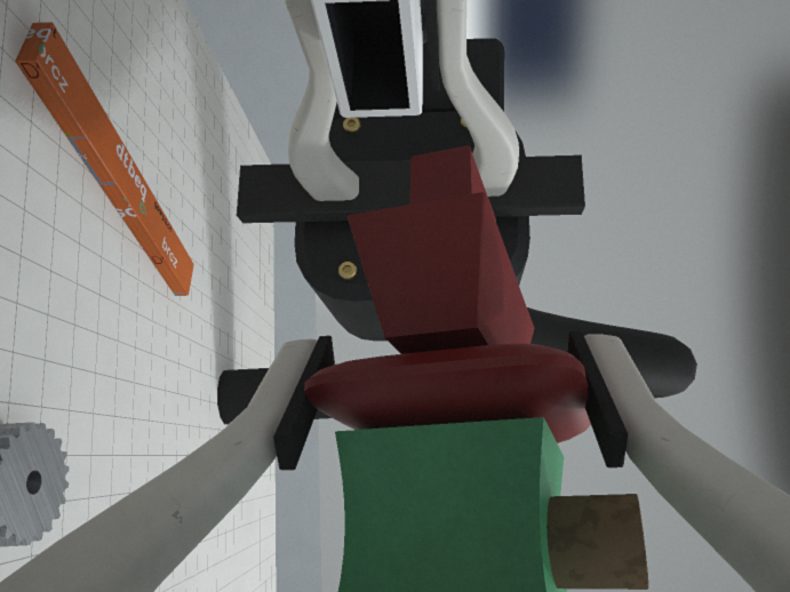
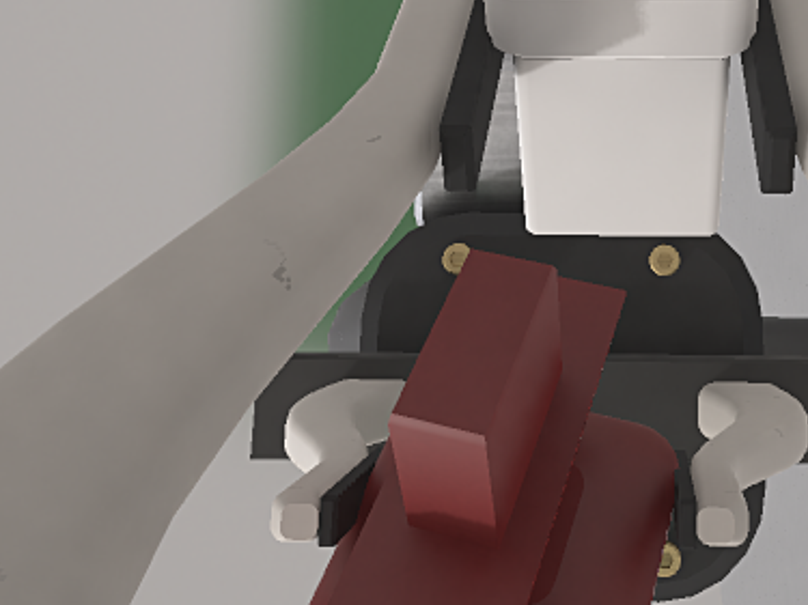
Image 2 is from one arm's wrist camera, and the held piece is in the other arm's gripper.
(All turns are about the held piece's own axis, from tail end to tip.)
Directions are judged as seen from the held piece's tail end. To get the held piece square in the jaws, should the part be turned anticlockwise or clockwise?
clockwise

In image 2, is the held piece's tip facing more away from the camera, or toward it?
toward

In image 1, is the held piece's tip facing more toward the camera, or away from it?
away
